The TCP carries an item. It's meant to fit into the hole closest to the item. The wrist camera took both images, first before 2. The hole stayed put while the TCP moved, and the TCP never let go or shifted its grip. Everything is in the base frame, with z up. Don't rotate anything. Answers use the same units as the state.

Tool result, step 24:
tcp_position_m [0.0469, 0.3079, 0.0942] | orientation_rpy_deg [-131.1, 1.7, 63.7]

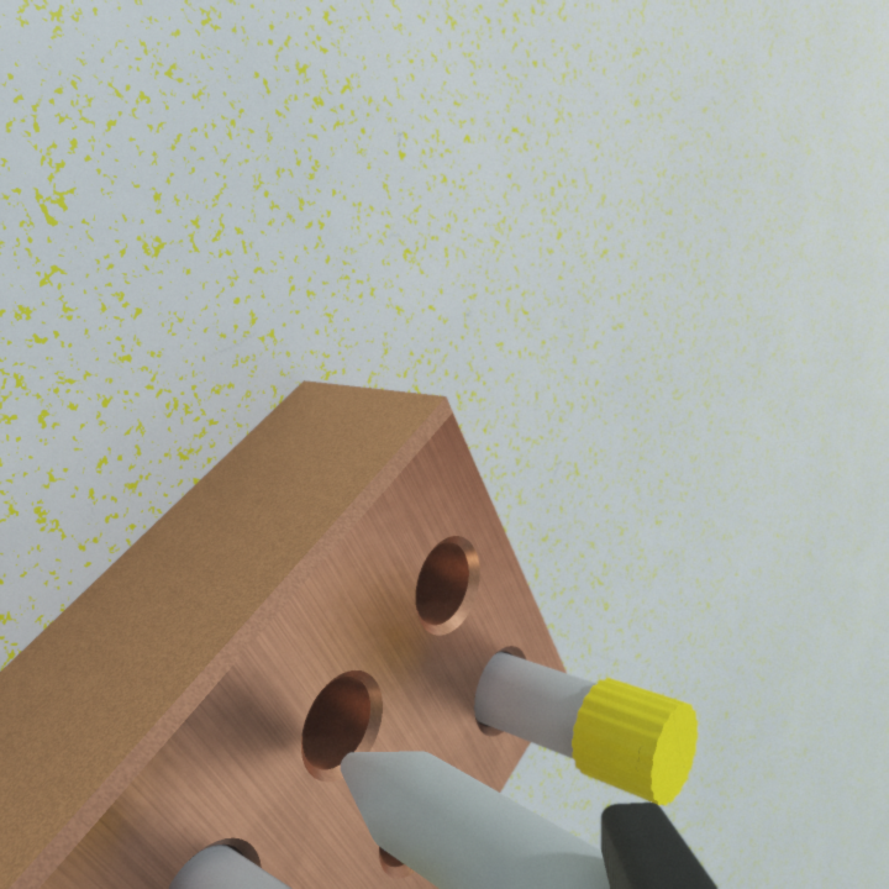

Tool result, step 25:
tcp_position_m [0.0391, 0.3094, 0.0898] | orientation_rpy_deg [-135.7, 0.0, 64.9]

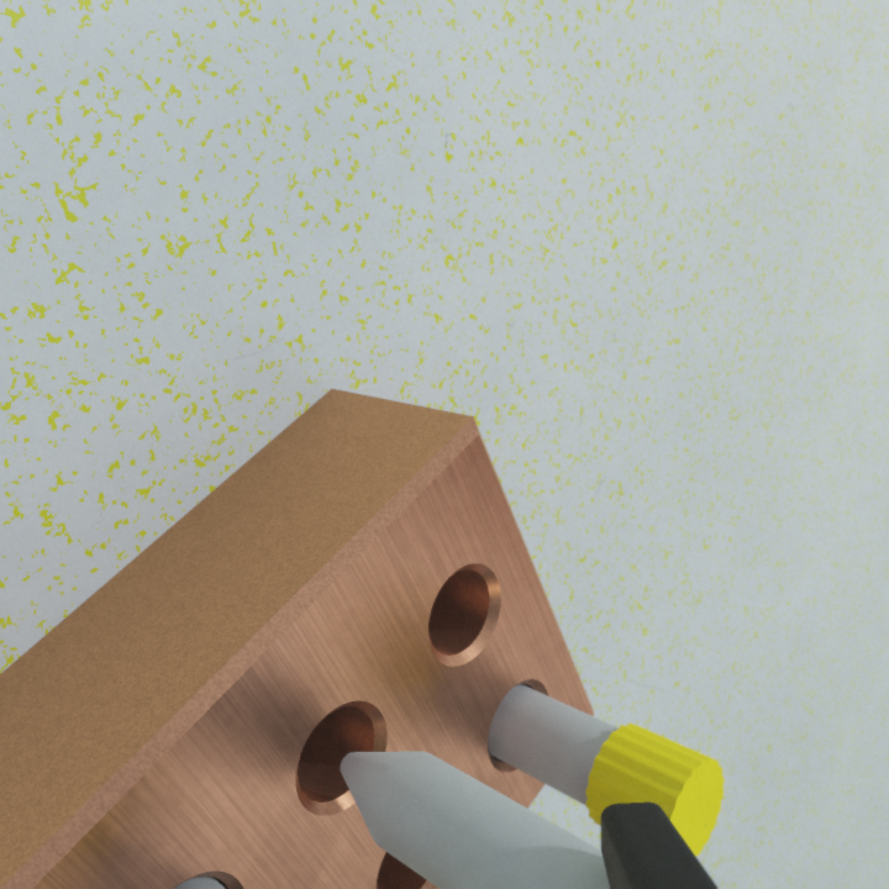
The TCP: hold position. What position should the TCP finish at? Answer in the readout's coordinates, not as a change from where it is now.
[0.0391, 0.3094, 0.0898]
